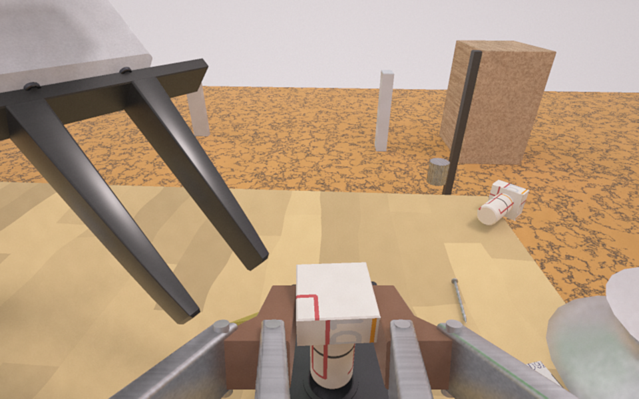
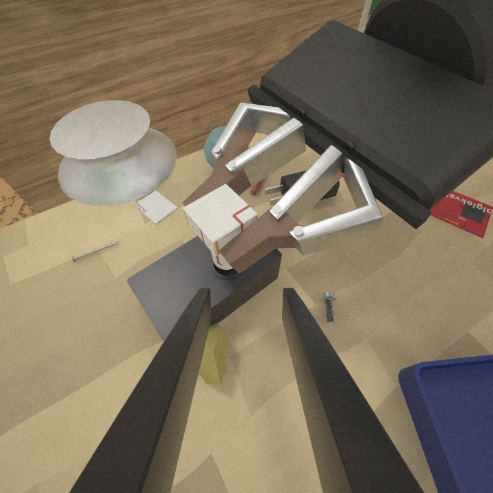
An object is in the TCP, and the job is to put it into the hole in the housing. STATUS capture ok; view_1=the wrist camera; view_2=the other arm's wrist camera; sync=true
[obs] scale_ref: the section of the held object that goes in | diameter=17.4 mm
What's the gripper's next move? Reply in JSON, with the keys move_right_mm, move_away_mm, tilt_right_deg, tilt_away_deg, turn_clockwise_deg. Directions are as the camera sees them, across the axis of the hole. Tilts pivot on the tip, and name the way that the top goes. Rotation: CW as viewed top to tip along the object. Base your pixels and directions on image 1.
{"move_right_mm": -0.2, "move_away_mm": -0.2, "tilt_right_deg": 0, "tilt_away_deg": 0, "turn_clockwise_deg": 0}
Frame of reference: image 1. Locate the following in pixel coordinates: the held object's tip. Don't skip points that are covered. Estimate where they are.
(331, 369)
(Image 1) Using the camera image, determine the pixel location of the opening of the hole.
(330, 377)
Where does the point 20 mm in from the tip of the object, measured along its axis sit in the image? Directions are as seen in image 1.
(332, 337)
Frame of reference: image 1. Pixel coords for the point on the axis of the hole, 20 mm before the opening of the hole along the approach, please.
(331, 346)
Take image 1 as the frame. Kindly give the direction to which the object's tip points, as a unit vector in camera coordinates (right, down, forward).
[-0.01, 0.87, 0.50]
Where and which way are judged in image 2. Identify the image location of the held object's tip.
(227, 258)
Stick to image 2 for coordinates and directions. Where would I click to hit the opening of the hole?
(228, 262)
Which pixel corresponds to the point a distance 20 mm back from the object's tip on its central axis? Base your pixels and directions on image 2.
(224, 240)
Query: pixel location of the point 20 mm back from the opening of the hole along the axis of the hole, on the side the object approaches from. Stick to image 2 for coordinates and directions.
(225, 245)
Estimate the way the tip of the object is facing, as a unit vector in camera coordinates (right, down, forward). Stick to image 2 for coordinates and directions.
[0.02, 0.54, 0.84]
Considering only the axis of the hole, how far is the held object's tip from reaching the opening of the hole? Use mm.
5 mm
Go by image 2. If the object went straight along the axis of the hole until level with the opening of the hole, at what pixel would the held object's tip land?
(227, 262)
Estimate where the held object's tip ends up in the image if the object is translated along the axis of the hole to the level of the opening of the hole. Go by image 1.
(331, 377)
